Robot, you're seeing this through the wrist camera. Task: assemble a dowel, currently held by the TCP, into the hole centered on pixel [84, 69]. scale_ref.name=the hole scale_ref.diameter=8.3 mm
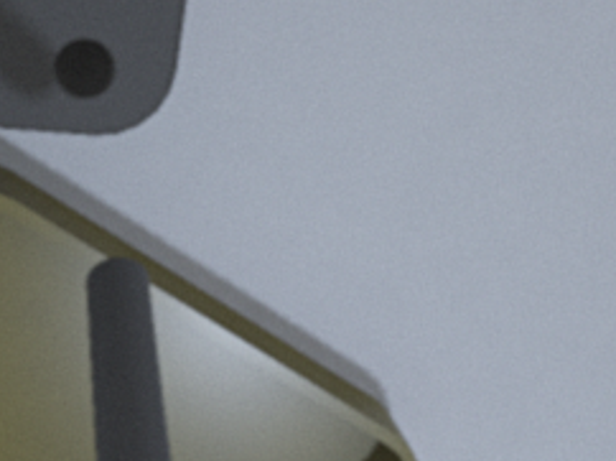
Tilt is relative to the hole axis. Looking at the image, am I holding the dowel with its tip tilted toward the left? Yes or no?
No
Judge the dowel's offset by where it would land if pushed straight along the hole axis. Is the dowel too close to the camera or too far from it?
Too far
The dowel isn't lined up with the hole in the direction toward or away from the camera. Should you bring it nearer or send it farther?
Nearer
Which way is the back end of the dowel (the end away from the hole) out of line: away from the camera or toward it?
Away from the camera
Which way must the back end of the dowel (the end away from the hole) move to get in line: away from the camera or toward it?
Toward it
